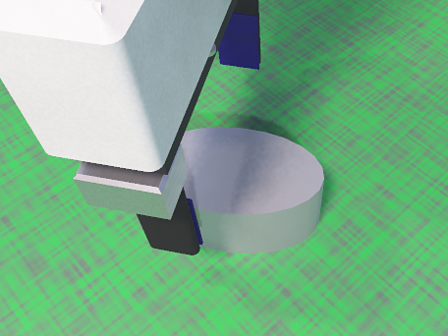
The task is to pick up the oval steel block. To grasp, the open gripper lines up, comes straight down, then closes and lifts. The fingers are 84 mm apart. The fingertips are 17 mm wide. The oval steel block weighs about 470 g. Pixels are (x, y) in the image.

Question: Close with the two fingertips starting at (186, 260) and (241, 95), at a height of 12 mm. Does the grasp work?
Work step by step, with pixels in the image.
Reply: Way in: clear.
The fingers overlap it by 17 mm from their tips.
Width at the pads: 38 mm
Once gripped, the pads press on it about 5° from head-on.
Weight: about 470 g
Center of mass: (235, 190), 11 mm horizontally from the middle of where it's gripped
The pads can hold that.
Answer: Yes
